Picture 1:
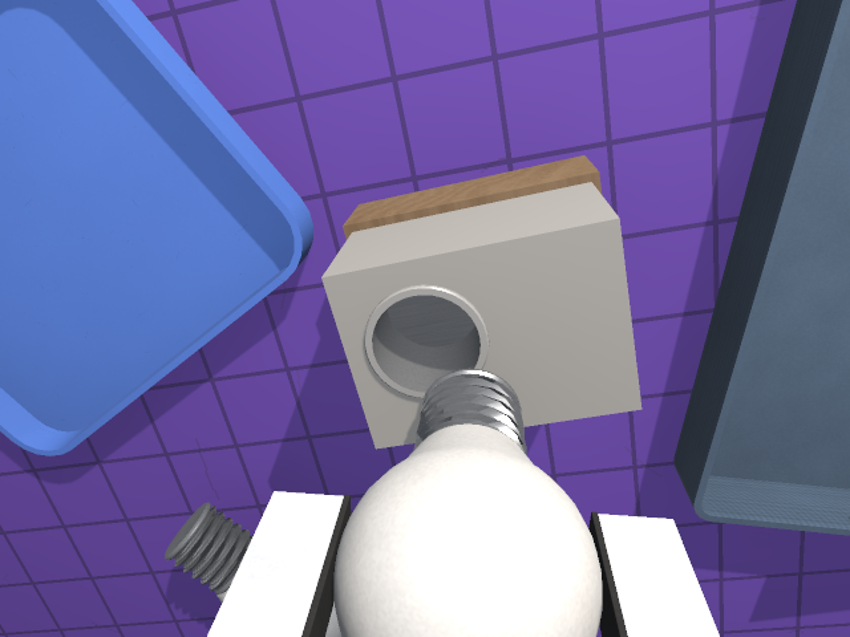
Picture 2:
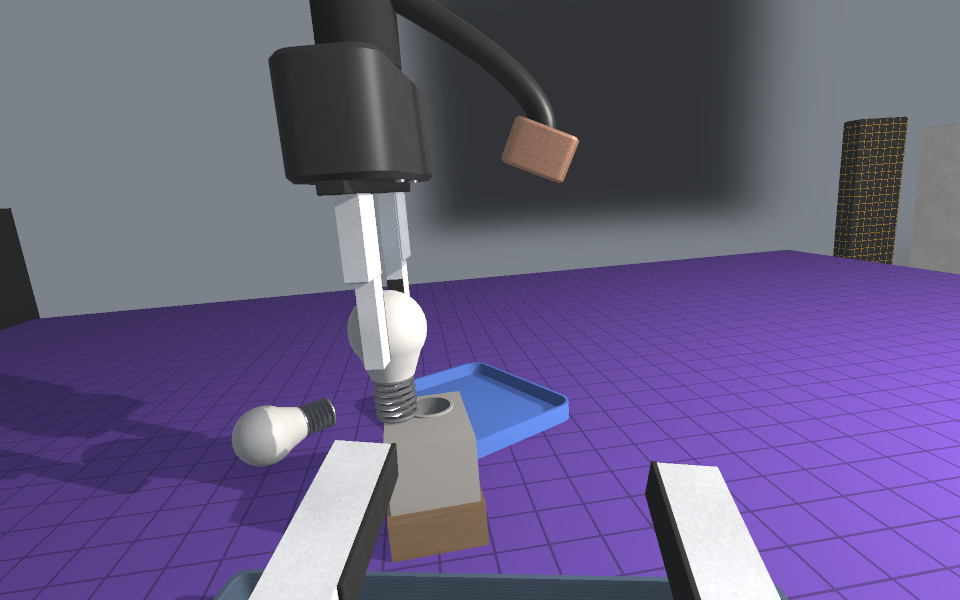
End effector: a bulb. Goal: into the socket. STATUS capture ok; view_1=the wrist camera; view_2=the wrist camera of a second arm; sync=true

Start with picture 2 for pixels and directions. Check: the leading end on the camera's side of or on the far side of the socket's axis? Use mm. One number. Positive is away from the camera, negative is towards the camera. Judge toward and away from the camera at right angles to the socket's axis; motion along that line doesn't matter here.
-7.3
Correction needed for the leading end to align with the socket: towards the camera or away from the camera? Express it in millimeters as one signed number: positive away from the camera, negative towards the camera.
7.3
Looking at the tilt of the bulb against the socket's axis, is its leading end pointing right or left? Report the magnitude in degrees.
0°
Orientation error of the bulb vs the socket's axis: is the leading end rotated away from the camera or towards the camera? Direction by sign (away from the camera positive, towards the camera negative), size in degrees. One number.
0
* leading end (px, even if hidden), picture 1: (471, 410)
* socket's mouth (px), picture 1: (425, 345)
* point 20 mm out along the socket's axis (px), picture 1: (418, 386)
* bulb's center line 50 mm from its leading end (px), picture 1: (466, 557)
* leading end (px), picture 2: (397, 414)
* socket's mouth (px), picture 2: (429, 405)
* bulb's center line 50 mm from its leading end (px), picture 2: (388, 336)
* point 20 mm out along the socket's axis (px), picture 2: (426, 376)
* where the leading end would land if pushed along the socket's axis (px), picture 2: (397, 414)
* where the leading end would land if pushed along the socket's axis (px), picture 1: (471, 409)
